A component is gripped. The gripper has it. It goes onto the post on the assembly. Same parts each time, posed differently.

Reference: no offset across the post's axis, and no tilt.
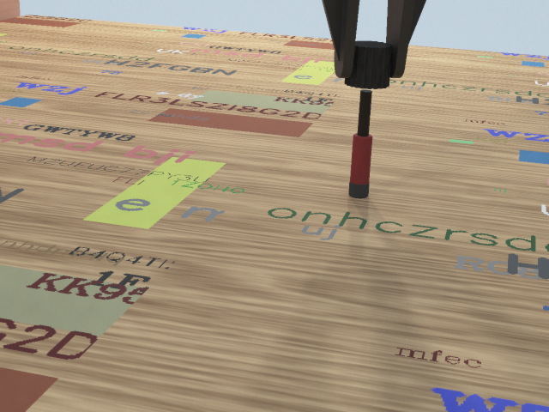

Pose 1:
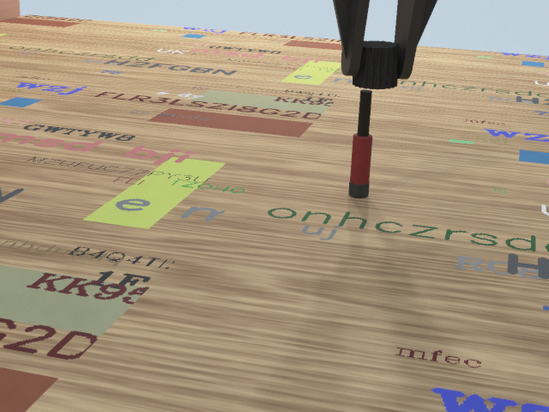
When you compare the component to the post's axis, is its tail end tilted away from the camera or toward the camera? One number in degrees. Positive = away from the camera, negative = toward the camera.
-1.0

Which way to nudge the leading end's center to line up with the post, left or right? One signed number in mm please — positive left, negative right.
4

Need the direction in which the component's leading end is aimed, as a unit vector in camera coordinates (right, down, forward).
[-0.01, 0.94, 0.34]

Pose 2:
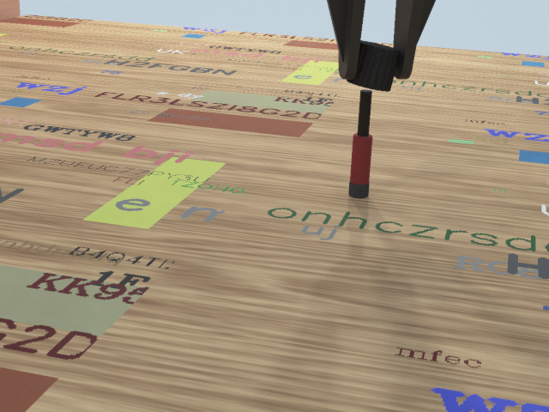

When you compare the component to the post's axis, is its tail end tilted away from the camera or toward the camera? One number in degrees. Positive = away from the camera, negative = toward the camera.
3.7

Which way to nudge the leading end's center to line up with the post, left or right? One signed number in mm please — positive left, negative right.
1

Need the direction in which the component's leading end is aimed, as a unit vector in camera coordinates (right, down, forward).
[-0.22, 0.93, 0.28]

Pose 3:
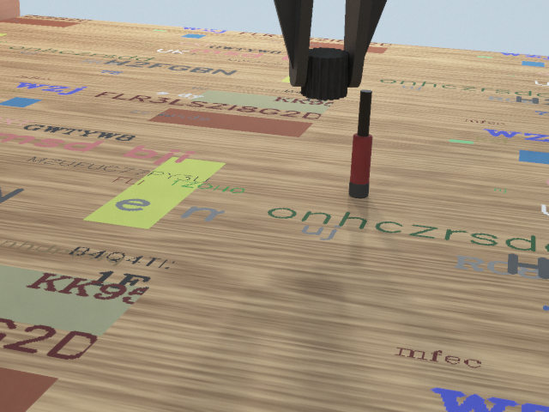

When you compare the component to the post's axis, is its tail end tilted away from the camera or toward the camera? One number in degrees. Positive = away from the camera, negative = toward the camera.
-3.8

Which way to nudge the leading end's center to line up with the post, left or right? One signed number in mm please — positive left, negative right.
-20

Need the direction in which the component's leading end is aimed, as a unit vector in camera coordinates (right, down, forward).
[-0.02, 0.92, 0.39]

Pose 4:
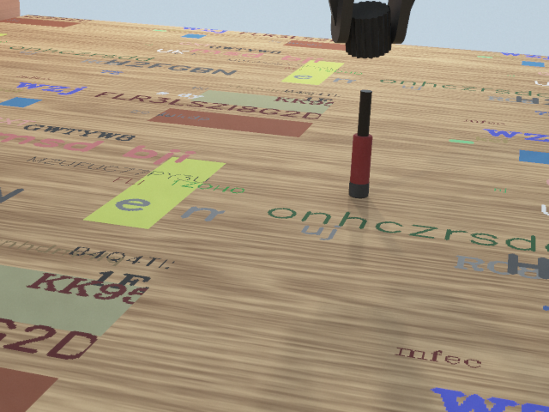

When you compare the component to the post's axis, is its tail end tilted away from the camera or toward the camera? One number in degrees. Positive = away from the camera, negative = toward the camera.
-16.3

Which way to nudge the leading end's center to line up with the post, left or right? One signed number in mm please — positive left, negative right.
0

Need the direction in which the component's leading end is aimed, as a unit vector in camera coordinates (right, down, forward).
[0.11, 0.82, 0.57]

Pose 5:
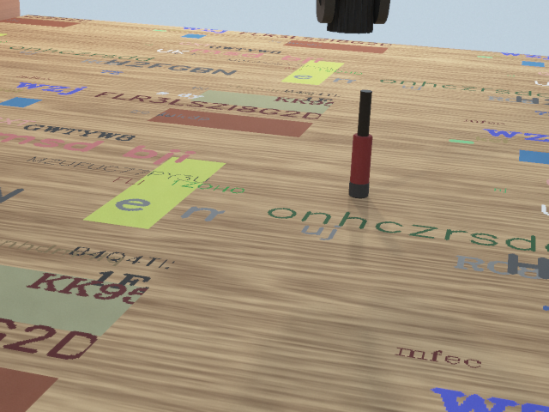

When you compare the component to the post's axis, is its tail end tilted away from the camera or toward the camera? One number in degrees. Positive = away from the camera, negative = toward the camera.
2.3

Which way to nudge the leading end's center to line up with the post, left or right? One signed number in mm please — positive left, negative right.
-10

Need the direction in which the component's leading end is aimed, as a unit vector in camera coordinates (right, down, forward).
[-0.03, 0.96, 0.29]

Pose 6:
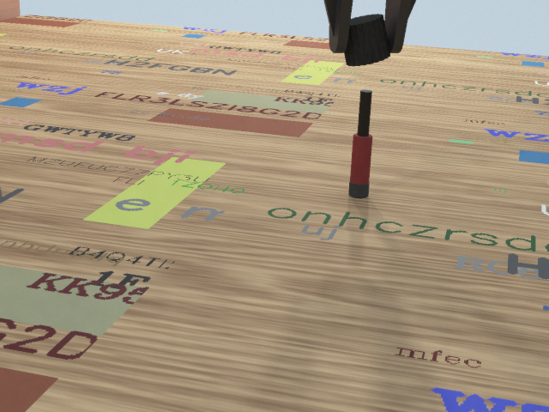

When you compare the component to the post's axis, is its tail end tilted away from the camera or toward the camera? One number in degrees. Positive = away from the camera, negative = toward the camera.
-3.0

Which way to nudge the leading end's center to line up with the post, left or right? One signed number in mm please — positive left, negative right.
0

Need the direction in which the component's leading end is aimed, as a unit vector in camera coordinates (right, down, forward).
[0.23, 0.91, 0.34]

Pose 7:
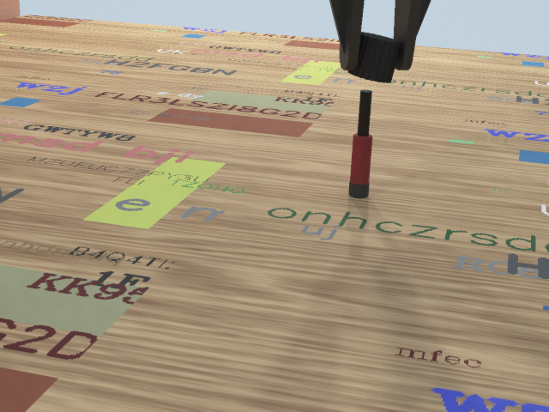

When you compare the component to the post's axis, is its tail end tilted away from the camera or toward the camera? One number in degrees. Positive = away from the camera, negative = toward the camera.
2.4

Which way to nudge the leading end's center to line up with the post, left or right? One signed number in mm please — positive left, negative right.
1

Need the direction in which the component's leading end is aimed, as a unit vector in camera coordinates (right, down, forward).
[-0.22, 0.93, 0.30]
